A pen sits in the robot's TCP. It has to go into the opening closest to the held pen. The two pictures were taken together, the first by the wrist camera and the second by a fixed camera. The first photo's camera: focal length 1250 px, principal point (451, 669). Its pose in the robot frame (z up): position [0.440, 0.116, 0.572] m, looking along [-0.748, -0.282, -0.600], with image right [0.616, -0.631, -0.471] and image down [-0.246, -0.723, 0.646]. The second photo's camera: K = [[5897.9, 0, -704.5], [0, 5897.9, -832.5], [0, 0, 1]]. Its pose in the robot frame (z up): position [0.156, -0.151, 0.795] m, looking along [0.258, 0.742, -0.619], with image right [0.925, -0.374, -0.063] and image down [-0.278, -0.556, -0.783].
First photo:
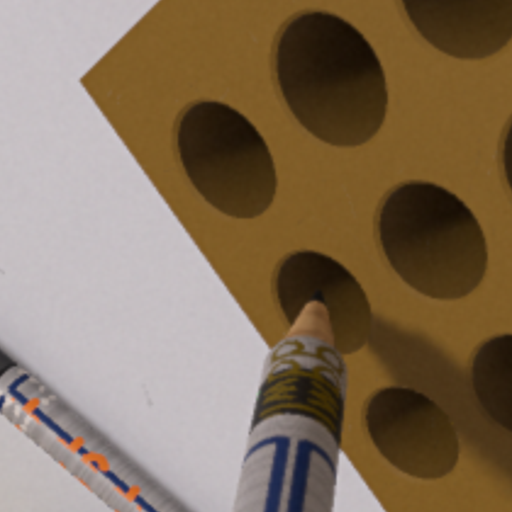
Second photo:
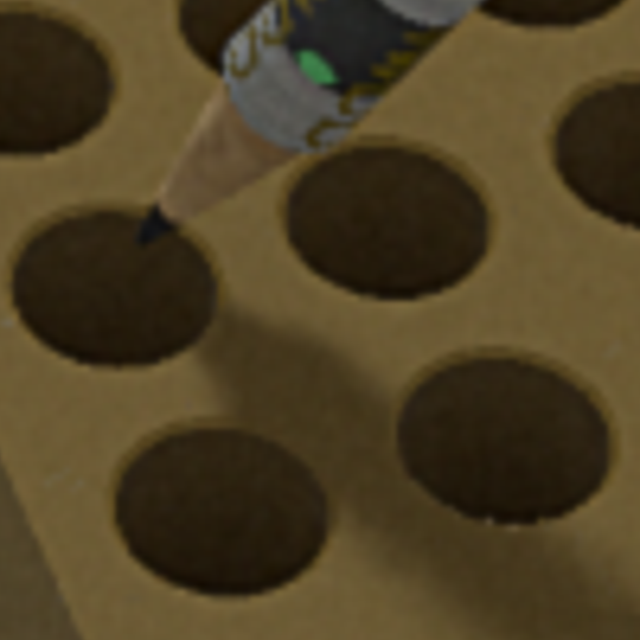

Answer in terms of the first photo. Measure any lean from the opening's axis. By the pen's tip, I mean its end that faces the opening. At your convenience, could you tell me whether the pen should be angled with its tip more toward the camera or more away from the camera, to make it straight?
Toward
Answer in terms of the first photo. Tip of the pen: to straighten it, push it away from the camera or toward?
Toward
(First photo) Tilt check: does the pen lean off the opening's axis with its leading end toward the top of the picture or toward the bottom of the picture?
Up
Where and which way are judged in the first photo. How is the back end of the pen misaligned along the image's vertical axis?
Tilted down
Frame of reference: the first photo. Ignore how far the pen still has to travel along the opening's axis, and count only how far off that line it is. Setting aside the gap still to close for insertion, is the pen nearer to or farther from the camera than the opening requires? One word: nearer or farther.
nearer
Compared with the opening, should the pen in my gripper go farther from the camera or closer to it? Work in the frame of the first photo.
It should go farther from the camera.
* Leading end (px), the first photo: (318, 293)
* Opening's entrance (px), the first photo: (321, 306)
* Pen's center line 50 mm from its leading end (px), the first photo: (284, 505)
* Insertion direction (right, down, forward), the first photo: [0.47, -0.65, 0.60]
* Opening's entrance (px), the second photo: (114, 284)
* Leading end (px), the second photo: (140, 241)
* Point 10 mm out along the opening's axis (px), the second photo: (117, 196)
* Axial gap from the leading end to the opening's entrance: 1.8 mm
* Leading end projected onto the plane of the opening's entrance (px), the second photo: (139, 256)
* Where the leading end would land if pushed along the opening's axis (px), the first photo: (325, 287)
